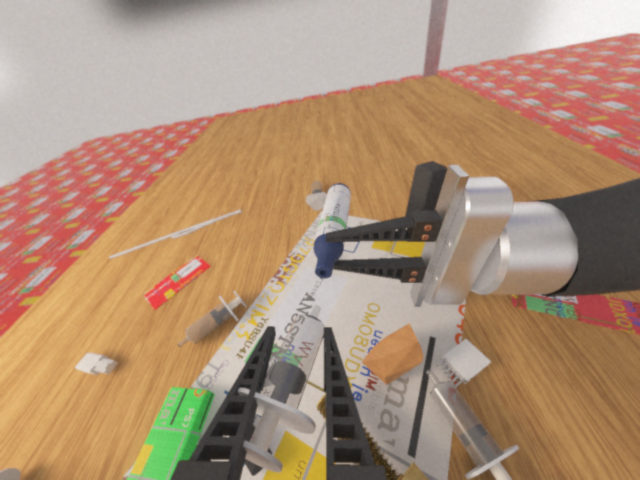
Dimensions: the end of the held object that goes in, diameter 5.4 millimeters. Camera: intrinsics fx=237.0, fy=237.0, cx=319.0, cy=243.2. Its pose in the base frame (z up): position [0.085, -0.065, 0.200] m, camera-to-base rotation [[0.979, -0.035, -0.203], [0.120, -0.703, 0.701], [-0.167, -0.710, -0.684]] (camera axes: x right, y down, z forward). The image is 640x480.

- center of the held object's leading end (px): (317, 307)
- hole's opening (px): (323, 273)
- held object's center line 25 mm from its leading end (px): (302, 343)
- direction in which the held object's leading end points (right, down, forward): [0.32, -0.56, 0.77]
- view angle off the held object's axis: 54°
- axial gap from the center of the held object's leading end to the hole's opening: 29.2 mm
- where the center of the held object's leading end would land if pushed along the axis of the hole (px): (324, 272)
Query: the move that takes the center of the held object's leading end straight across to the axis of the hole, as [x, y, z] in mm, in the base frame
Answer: [-0.8, 0.0, -0.5]
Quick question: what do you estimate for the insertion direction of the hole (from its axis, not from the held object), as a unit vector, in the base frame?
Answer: [0.03, 1.00, -0.09]
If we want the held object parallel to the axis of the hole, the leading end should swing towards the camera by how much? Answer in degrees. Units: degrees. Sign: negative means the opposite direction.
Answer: 3
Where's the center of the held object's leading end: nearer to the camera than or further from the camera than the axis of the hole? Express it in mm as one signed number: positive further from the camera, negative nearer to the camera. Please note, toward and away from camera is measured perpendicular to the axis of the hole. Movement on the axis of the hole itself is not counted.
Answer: -0.7
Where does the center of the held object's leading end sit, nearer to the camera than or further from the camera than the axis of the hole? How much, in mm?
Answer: 0.7 mm nearer
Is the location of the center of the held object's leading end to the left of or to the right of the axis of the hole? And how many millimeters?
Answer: 0.6 mm right
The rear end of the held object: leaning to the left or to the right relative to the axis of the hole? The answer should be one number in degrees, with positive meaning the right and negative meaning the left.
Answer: -10
